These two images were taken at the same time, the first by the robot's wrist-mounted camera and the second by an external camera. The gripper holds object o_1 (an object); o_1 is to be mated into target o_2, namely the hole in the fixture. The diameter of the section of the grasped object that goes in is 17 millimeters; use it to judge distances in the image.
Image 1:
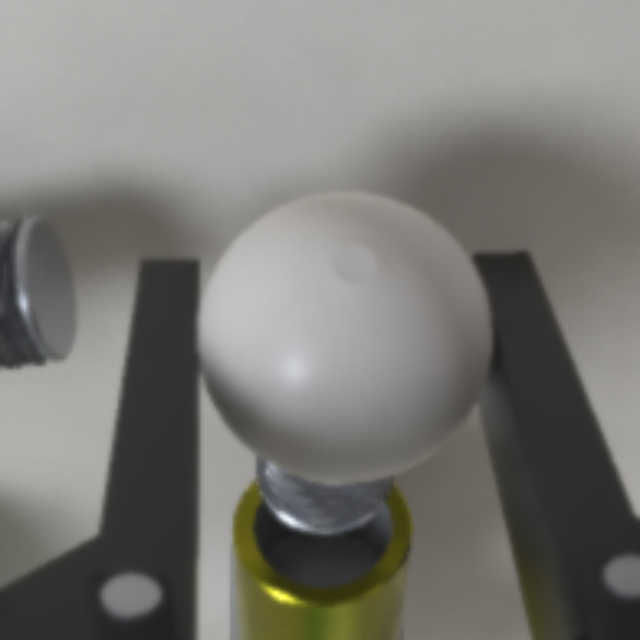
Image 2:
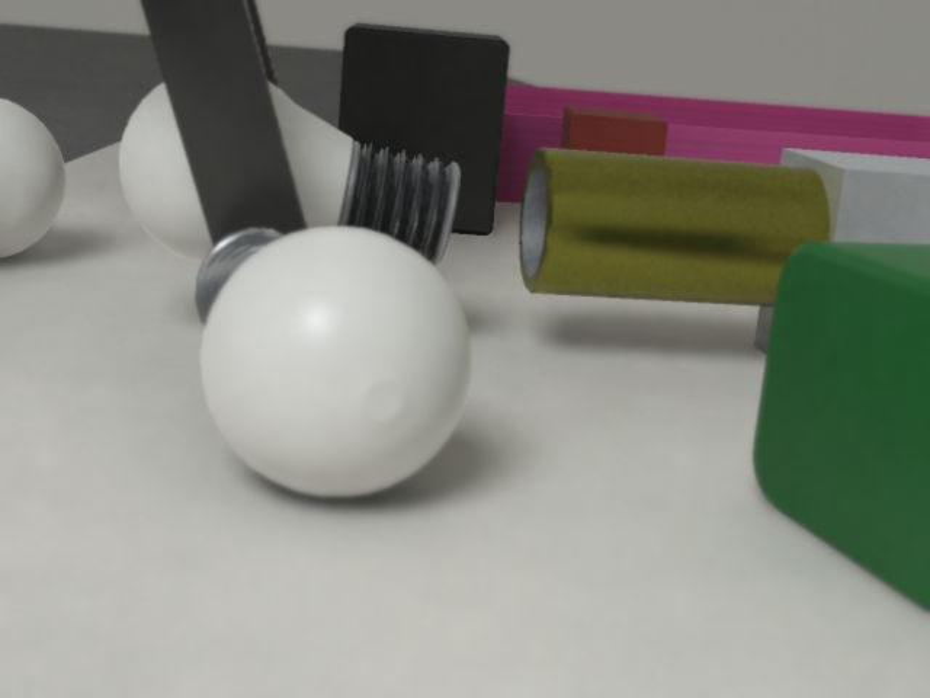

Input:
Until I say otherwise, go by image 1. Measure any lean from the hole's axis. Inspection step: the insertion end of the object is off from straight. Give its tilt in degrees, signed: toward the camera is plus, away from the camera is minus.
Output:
-7.7°
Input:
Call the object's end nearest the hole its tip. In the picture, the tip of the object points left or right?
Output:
left
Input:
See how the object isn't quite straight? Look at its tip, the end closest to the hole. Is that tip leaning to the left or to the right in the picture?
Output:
Left
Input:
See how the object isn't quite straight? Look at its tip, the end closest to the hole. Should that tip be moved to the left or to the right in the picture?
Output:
Right
